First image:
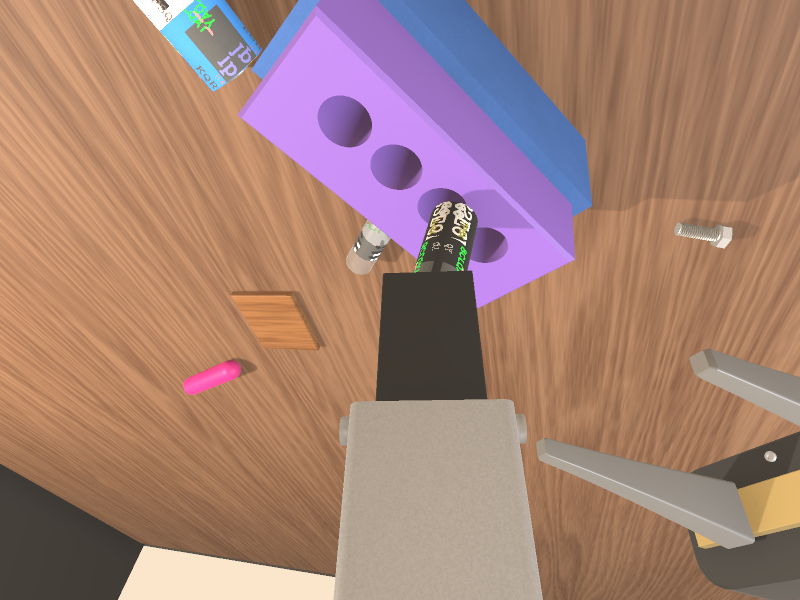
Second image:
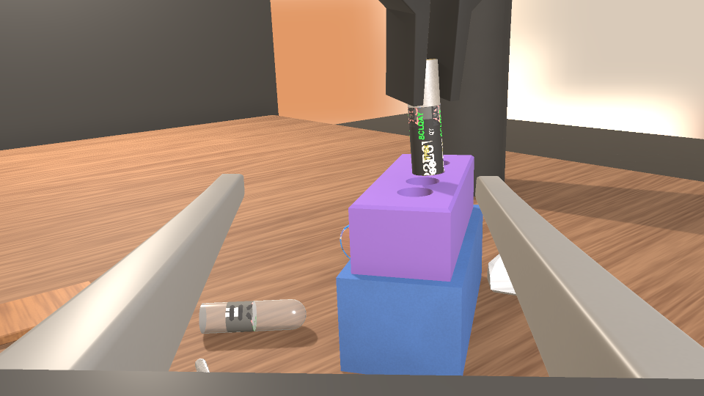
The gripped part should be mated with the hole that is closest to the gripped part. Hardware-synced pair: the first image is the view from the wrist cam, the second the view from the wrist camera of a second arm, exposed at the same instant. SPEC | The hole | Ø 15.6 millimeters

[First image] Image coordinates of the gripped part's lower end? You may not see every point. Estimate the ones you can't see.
(454, 219)
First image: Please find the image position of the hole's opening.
(442, 208)
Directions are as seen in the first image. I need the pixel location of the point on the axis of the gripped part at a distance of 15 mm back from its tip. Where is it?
(445, 254)
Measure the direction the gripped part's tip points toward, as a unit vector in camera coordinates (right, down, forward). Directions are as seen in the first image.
[0.25, -0.75, 0.61]
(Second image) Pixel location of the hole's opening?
(422, 181)
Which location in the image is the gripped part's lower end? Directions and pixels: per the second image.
(428, 172)
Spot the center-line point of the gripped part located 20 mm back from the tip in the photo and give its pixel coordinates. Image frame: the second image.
(425, 128)
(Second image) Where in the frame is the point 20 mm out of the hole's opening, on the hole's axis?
(422, 138)
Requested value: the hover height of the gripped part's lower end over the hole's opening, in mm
4.7
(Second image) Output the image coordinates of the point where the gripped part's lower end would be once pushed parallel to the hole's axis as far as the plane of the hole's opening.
(428, 182)
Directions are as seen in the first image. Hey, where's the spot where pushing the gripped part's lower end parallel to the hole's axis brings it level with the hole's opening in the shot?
(456, 209)
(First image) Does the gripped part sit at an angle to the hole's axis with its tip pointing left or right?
right
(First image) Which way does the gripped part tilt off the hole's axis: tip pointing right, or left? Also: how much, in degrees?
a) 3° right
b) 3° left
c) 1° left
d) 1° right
a
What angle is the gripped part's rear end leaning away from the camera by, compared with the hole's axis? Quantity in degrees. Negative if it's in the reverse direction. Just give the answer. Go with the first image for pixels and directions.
2
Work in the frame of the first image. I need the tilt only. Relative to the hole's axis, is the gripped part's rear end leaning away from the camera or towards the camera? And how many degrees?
2° away
